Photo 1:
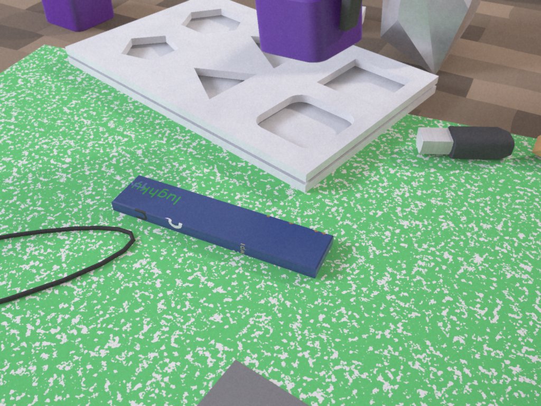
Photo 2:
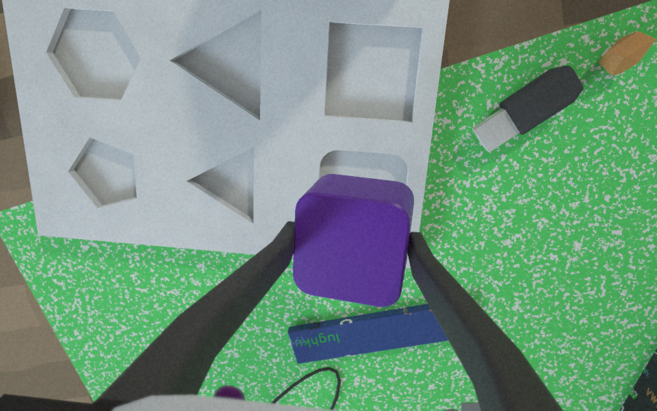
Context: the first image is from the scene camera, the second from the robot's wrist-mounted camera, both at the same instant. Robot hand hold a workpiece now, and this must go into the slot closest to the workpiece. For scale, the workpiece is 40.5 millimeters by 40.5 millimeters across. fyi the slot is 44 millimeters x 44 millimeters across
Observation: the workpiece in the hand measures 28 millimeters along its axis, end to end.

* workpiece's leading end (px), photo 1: [311, 44]
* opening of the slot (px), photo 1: [305, 119]
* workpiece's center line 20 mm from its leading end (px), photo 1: [308, 3]
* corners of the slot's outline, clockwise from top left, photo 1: [248, 121], [299, 91], [360, 118], [312, 153]
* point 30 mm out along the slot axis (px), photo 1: [308, 70]
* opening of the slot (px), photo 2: [361, 195]
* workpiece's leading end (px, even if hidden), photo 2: [360, 224]
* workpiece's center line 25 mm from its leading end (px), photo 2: [349, 248]
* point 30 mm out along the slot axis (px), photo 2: [360, 215]
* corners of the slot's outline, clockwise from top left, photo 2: [320, 148], [410, 155], [400, 239], [315, 232]
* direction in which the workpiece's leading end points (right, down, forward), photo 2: [0.23, -0.30, 0.93]
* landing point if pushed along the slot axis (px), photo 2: [362, 193]
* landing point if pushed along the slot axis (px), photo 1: [306, 119]

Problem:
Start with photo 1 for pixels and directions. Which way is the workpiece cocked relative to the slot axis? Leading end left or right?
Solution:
right

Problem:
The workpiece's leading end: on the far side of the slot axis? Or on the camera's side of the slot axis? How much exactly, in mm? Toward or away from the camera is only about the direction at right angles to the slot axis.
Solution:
far side, 0.5 mm

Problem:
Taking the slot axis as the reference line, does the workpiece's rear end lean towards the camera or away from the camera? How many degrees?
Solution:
away, 4.9°

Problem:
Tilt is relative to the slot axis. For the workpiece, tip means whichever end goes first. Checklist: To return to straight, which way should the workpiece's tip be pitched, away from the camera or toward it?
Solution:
The tip should be pitched 4.9° away from the camera.

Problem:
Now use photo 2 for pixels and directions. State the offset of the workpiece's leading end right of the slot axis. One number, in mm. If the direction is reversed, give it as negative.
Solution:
0.4

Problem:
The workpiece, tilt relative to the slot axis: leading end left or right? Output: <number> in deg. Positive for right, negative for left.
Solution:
8.5

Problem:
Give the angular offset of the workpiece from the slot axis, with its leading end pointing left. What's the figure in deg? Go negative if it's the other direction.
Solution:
-8.5
